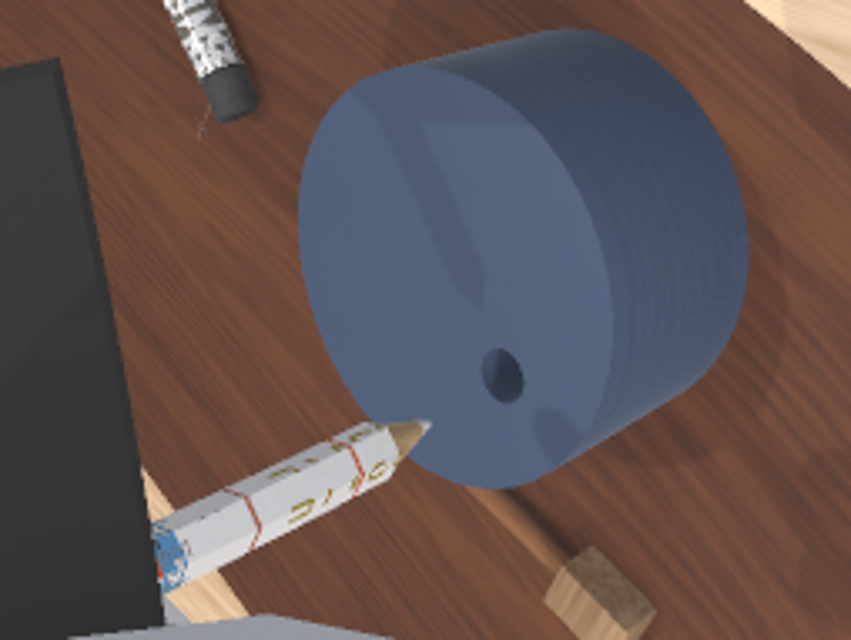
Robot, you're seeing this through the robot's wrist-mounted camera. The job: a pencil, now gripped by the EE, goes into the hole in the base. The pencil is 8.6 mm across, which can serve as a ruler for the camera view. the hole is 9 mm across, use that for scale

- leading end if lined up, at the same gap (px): (412, 420)
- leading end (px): (429, 423)
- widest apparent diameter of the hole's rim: 58 px
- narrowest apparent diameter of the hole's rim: 39 px
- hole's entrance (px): (502, 376)
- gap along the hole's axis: 21.5 mm
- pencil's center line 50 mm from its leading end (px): (180, 547)

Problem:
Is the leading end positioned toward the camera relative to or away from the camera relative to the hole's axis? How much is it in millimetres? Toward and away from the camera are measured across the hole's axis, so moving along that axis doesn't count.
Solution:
toward, 3.2 mm

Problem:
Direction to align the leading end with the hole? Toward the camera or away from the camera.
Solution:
away

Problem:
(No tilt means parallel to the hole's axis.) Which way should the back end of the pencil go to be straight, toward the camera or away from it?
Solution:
Away from the camera, by 6°.

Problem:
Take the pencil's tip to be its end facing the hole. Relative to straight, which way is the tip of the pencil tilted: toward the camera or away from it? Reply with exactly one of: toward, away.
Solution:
away
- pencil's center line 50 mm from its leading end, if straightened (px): (158, 549)
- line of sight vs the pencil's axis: 43 degrees
